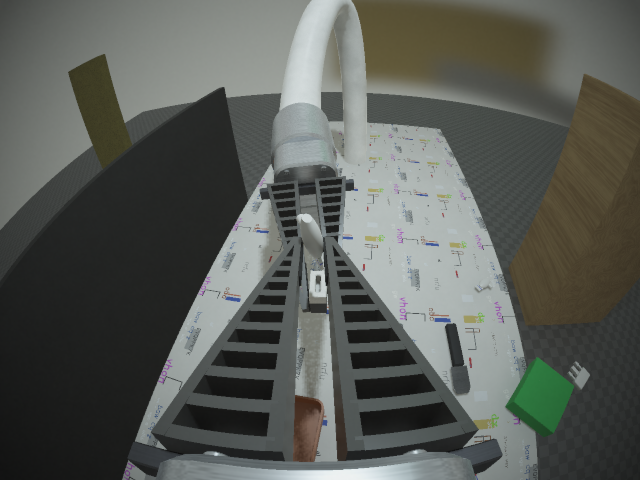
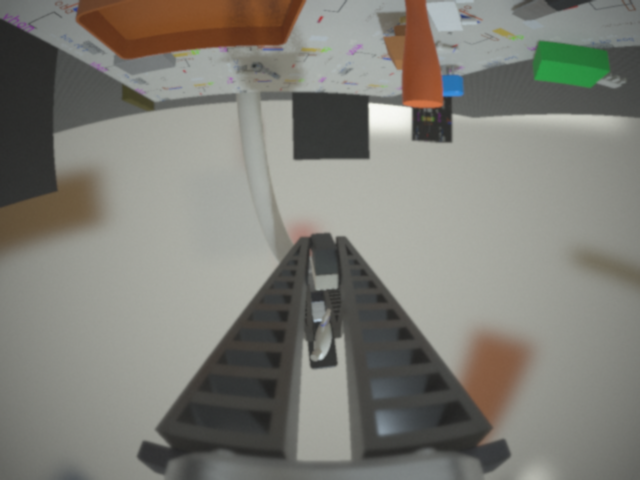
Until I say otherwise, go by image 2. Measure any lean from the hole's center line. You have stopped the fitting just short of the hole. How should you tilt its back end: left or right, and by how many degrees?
Right, 7°

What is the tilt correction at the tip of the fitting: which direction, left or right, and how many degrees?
Left, 7°

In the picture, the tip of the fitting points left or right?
right

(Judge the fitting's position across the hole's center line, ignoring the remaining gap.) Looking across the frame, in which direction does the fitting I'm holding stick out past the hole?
To the right.

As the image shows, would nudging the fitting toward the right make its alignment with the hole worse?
Yes

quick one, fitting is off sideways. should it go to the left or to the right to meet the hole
to the left

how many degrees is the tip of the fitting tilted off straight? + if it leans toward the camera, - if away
-4°

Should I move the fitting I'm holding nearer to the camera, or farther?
I should move it nearer.

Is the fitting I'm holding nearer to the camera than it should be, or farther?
It's farther than it should be.
